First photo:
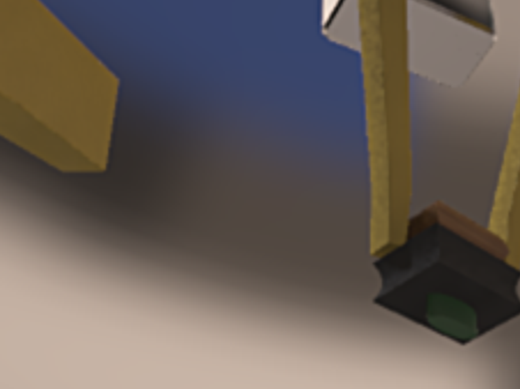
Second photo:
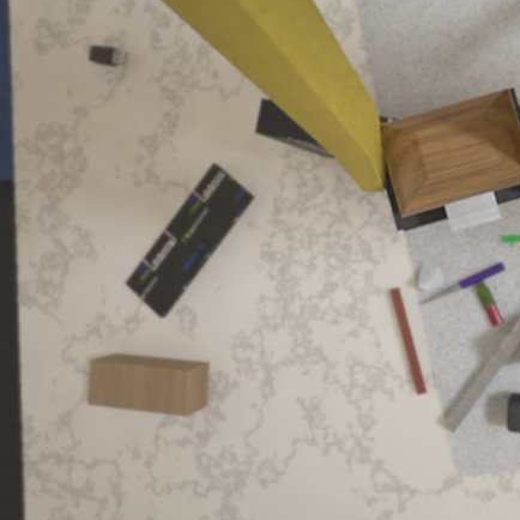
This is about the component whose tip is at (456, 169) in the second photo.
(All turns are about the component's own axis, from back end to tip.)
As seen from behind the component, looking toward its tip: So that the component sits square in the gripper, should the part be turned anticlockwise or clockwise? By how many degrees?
Clockwise, 15.7°
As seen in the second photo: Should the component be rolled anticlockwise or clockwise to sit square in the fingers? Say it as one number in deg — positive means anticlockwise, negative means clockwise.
-15.7
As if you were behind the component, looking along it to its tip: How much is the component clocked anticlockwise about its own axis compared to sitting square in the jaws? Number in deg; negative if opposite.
15.7
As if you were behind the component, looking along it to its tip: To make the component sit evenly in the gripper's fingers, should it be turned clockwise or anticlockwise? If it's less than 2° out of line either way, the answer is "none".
Clockwise
